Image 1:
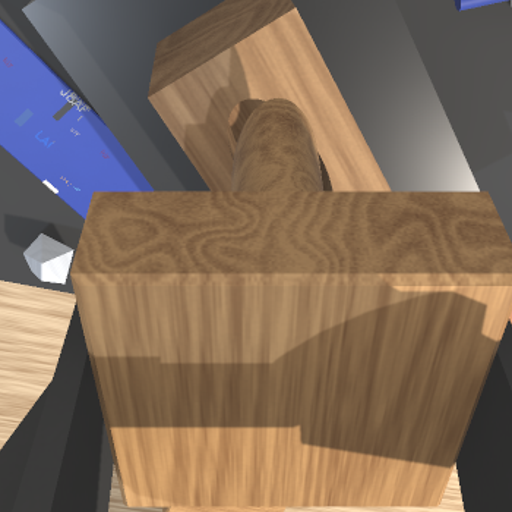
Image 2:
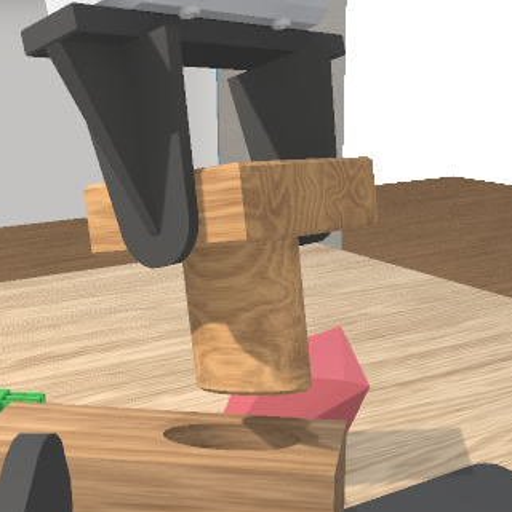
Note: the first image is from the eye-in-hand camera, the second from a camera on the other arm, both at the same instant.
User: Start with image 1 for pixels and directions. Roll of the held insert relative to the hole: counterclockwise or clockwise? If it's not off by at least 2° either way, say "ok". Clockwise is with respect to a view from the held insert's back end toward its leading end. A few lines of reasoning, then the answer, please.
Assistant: Across its leading end, its midline runs from [238, 177] to [312, 177]
Matched to the hole, that would run from [243, 192] to [308, 162]
So it's rolled about 30° clockwise
Answer: clockwise
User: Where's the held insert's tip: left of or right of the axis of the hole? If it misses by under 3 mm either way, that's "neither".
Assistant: neither
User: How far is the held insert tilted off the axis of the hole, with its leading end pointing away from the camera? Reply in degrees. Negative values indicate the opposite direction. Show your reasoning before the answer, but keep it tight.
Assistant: If it were straight, the held insert would be seen about 25° from end-on
It's seen about 35° from end-on
Its back end leans 35 - 25 = 10° away from the camera, so its leading end points towards the camera
Answer: -10
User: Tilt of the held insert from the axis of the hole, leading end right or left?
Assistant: right
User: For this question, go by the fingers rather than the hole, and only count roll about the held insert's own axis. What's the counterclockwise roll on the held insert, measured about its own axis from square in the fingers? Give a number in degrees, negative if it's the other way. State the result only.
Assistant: 0
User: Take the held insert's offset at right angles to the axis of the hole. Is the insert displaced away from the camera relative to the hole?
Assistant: No
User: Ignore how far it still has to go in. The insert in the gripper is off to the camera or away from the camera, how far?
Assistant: To the camera, 5.7 mm.
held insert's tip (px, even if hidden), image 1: [275, 177]
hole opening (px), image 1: [282, 171]
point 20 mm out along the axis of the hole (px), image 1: [294, 212]
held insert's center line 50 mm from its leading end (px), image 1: [286, 374]
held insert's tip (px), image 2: [252, 388]
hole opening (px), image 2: [231, 436]
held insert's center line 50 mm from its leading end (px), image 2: [232, 199]
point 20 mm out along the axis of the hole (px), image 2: [229, 367]
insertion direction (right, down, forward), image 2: [0.01, 0.94, 0.34]
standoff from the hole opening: 14.1 mm
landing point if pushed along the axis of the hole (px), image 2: [253, 437]
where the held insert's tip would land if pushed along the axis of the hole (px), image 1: [268, 151]
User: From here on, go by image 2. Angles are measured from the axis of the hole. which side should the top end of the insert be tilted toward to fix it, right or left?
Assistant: right
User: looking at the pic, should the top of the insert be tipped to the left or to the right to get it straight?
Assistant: right
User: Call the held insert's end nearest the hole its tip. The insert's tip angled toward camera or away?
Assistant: toward
